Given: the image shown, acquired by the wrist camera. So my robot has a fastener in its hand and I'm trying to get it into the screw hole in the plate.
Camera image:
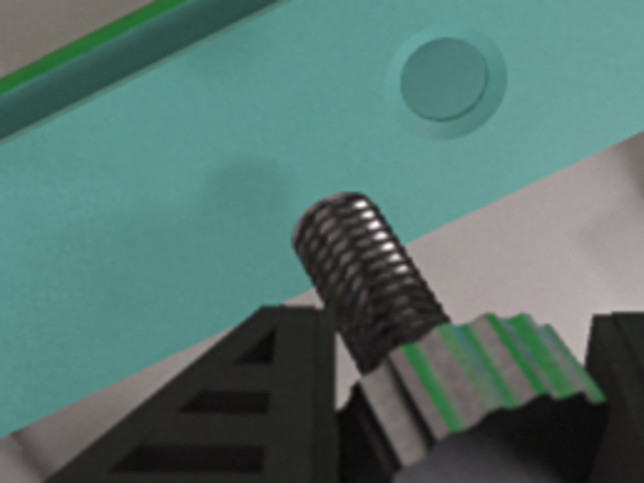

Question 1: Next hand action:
Swing the fastener's back end 11° left and 18° to the near side, pivoting on its leading end. Move the fastener 16.8 mm right and 2.4 mm to the near side. Then guide it straight in.

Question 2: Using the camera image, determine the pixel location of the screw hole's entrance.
(446, 83)

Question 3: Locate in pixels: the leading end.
(334, 226)

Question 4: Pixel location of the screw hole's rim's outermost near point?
(433, 43)

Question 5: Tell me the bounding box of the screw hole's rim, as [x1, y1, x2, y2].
[401, 40, 490, 125]

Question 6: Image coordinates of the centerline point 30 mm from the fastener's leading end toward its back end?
(471, 458)

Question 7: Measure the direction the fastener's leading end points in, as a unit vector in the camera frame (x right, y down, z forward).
[-0.41, -0.60, 0.68]

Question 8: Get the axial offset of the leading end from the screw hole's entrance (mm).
17.9 mm

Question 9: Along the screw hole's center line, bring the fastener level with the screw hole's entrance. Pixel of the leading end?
(318, 150)
